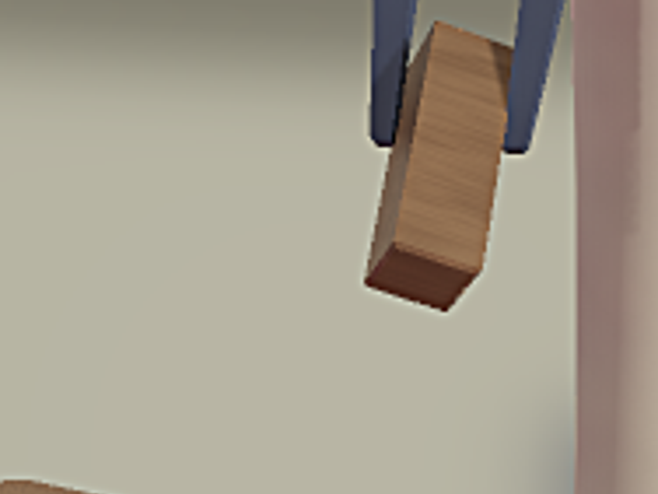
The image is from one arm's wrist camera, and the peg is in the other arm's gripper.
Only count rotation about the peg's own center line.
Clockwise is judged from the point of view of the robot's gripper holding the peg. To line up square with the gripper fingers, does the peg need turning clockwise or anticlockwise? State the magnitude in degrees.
29° clockwise

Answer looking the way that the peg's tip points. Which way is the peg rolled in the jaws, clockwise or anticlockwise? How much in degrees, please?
29° anticlockwise
